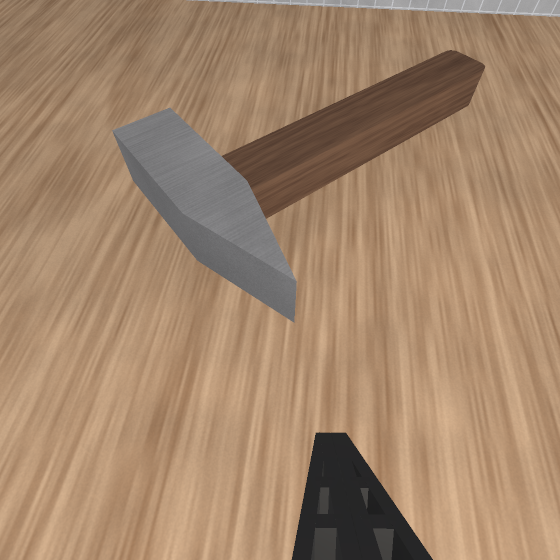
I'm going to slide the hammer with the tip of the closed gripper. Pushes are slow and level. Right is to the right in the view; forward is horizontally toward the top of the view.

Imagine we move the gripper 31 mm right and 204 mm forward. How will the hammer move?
It slides, and turns counterclockwise by about 20° (seen from above).

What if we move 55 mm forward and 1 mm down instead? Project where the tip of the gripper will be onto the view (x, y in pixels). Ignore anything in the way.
(319, 288)
